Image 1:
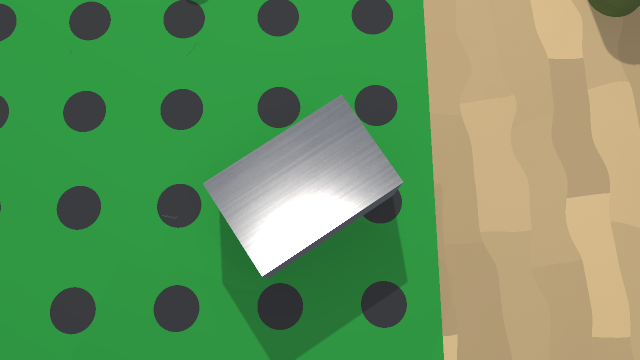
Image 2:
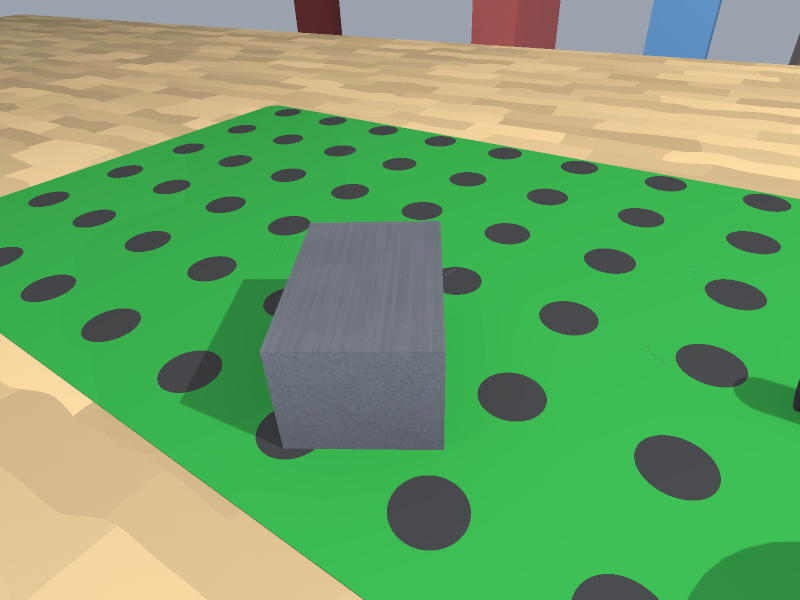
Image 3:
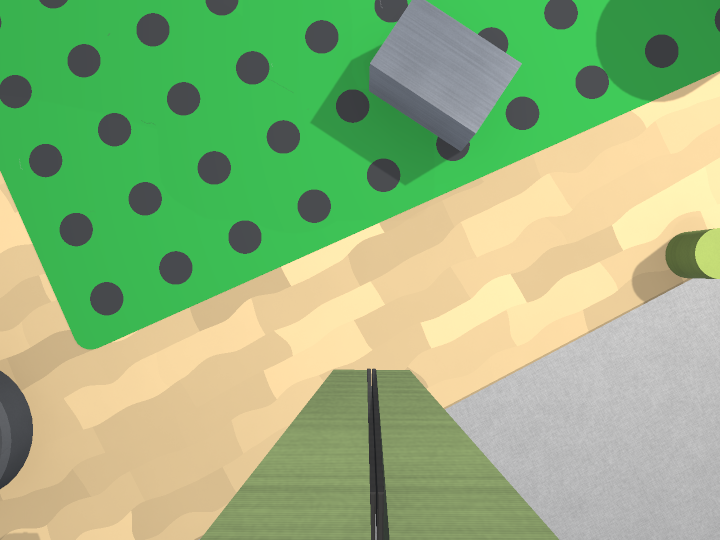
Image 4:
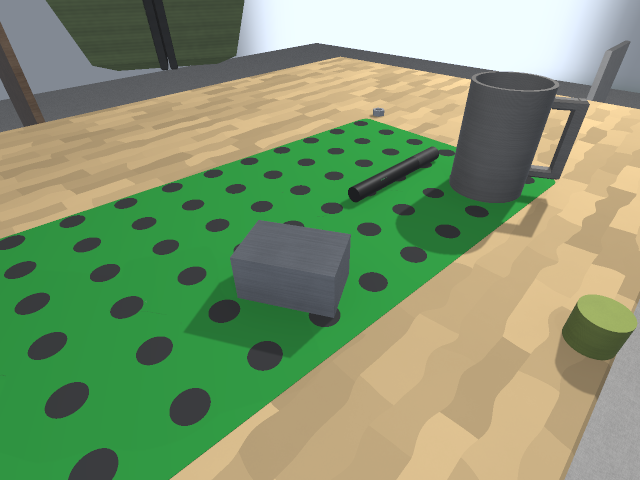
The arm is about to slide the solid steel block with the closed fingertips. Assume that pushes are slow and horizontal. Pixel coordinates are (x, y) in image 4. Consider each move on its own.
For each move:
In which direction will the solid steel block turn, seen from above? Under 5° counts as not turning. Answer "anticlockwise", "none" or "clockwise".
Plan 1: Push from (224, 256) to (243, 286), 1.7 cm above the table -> anticlockwise
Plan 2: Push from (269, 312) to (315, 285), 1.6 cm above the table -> anticlockwise
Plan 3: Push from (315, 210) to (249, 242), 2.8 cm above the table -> anticlockwise
